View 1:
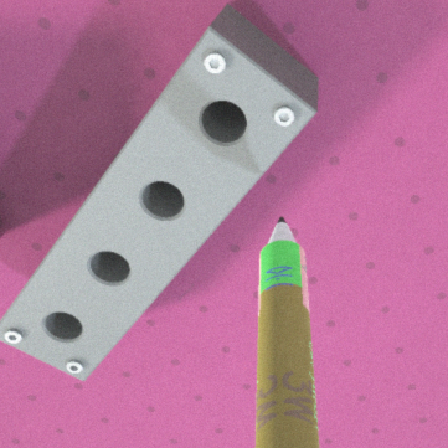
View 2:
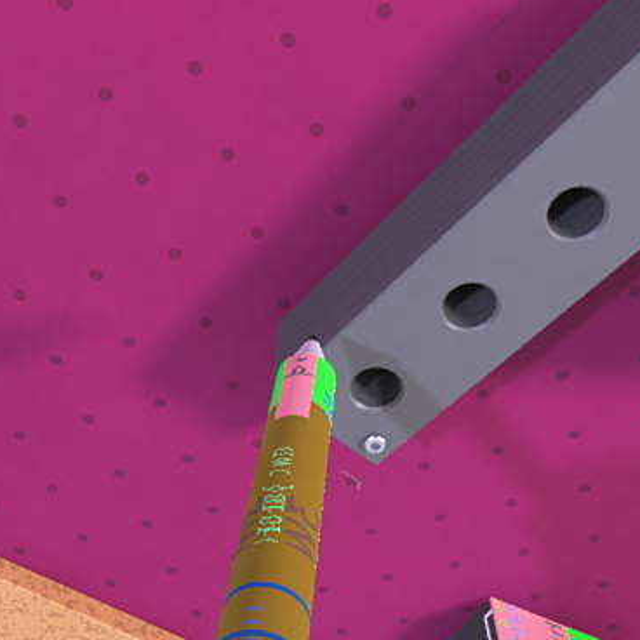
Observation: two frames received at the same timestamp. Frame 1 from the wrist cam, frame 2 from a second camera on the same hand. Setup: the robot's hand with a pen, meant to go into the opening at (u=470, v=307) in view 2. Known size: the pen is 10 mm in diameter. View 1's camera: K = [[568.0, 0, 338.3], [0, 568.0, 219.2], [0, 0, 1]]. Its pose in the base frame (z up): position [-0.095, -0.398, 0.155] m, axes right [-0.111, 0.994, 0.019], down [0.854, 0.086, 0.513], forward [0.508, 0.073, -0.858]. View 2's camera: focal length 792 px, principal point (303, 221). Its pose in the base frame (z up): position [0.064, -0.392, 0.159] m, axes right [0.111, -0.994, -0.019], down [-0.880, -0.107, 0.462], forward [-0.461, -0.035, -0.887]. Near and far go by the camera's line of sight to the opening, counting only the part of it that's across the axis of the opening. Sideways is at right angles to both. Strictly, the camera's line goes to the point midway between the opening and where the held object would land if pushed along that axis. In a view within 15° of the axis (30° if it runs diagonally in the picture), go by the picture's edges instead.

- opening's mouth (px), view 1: (162, 201)
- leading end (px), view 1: (281, 218)
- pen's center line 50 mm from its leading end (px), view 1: (286, 394)
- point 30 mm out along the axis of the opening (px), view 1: (127, 270)
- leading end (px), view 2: (313, 337)
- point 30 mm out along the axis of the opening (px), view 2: (500, 409)
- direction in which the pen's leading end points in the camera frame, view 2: [0.09, -0.35, 0.93]
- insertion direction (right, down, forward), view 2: [0.02, -0.46, 0.89]
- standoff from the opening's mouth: 10 mm
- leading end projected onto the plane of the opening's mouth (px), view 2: (313, 308)
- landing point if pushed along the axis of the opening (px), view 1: (284, 198)
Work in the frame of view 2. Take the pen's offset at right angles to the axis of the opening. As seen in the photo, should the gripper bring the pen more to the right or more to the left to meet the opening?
It should bring it more to the right.
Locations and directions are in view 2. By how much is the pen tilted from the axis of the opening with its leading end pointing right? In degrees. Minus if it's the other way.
3.2
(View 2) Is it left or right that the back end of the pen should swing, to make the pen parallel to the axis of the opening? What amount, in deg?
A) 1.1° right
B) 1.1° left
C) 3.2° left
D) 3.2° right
D
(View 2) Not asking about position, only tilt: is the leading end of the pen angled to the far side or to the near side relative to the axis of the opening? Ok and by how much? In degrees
far side, 7.3°
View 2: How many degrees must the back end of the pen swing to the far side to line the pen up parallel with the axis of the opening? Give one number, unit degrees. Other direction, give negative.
7.3
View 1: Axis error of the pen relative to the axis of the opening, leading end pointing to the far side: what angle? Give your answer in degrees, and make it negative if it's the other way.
-4.6
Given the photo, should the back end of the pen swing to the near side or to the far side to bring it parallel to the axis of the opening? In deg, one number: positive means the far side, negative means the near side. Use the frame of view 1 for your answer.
-4.6
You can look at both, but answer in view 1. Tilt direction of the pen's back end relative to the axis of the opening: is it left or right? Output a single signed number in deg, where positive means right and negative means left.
6.4
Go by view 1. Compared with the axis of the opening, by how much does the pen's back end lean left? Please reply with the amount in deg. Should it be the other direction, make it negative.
-6.4
